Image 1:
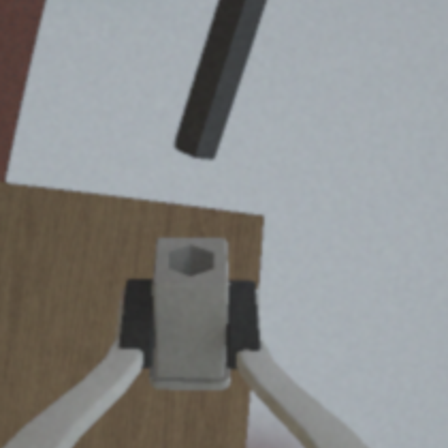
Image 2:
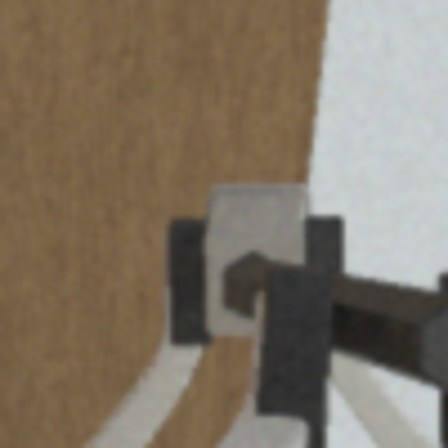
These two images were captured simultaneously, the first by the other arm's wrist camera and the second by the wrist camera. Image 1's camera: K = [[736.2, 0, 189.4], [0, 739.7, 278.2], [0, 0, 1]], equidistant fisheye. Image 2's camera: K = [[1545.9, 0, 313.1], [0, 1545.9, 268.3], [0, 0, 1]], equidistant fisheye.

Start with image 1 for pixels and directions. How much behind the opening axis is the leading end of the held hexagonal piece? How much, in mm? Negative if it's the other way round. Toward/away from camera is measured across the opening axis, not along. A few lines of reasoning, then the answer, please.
Image 1: tip at (193, 152), opening at (191, 260)
Image 2: tip at (248, 288), opening at (254, 283)
Let g be the gap along the axis, d the offset away from image 1's camera, and s the offset to the right in image 1
s ≈ 0.2 mm
In image 1 it looks 21.9 mm out along the axis: 0.8 g + 0.6 d = 21.9
In image 2 it looks 0.8 mm out along the axis: 0.28 g - 0.95 d - 0.14 s = 0.8
Solving: g = 23.0 mm, d = 5.9 mm
So: +5.9
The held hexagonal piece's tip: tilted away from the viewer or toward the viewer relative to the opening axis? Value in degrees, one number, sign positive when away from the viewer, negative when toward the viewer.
-13
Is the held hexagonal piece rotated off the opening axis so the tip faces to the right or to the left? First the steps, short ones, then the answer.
Tip at (193, 152)
30 mm back along its center line: (238, 11)
If it were straight, that would be at (195, 11)
The difference has a component of 44.3 px to the right
At about 5.29 px/mm, that's 44.3 / 5.29 = 8.4 mm
Its back end leans asin(8.4 / 30) = 16° that way, so its tip points to the left
So: left
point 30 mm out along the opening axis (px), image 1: (192, 134)
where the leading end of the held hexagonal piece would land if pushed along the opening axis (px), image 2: (254, 248)
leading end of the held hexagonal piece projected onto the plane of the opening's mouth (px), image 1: (192, 244)
